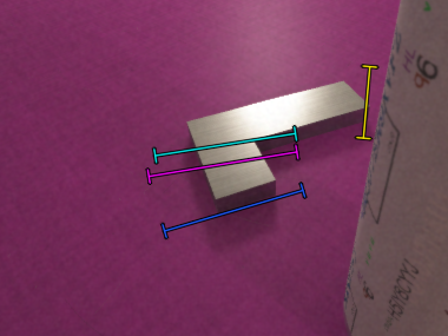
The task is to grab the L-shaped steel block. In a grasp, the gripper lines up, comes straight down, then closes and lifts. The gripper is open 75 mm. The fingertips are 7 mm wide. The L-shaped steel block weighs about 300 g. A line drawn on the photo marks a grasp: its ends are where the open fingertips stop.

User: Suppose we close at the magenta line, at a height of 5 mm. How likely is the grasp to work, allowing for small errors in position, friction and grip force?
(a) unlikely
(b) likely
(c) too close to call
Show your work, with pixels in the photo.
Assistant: Open fingertips: [148, 176] and [296, 152]
Way in: clear.
The fingers overlap it by 6 mm from their tips.
Width at the pads: 29 mm
Once gripped, the pads press on it about 10° from head-on.
Weight: about 300 g
Center of mass: [270, 132], 31 mm horizontally from the middle of where it's gripped
The pads can hold that.
Answer: b
